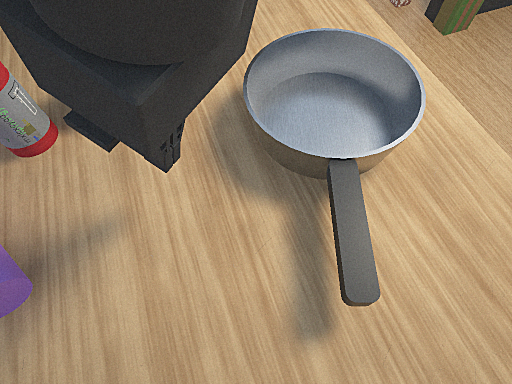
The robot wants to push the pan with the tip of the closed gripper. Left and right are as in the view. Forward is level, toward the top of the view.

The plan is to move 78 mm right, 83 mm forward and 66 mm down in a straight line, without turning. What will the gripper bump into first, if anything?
The pan
